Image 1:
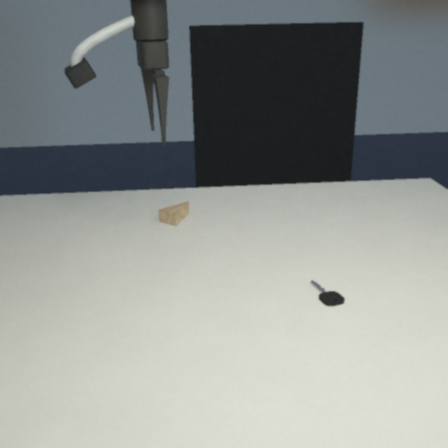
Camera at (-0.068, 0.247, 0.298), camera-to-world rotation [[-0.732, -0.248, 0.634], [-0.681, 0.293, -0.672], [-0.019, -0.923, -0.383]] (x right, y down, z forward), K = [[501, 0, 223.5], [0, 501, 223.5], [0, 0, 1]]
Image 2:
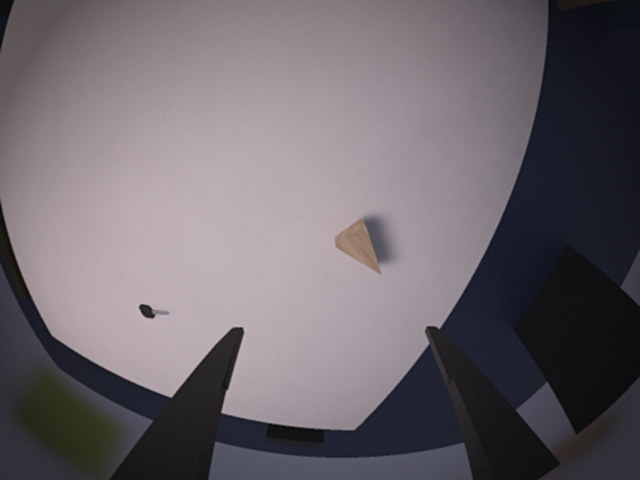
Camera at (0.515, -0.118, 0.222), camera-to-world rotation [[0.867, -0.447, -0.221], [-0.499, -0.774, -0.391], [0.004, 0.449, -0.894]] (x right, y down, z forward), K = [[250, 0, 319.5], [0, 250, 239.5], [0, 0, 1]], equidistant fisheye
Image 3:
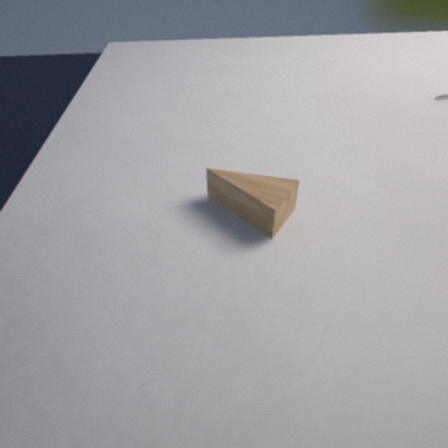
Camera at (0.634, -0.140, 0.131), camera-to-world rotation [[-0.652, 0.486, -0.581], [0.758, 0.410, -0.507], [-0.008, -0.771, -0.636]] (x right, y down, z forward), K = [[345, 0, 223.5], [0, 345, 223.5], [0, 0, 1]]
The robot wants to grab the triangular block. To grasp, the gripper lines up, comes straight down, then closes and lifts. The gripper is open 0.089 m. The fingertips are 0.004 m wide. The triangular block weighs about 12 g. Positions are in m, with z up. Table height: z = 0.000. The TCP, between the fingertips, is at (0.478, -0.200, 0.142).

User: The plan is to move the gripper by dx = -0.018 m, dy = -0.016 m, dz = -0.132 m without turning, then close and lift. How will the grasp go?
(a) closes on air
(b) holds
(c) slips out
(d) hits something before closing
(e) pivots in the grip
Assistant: d

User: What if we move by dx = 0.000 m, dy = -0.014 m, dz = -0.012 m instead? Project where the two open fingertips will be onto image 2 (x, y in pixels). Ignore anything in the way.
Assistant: (265, 330) and (424, 327)

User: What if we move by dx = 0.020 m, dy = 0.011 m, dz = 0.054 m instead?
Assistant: (233, 418) and (512, 391)

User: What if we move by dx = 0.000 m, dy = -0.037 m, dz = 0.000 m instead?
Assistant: (287, 369) and (438, 361)

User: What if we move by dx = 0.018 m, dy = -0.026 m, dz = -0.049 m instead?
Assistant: (308, 290) and (435, 288)

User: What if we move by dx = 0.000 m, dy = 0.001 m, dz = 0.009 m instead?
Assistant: (237, 342) and (430, 340)

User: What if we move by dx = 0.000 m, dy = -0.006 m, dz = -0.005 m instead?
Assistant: (253, 329) and (424, 327)

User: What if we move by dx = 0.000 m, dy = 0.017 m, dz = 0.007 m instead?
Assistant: (215, 316) and (421, 319)

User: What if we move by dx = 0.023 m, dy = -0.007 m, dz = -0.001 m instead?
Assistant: (291, 321) and (466, 314)
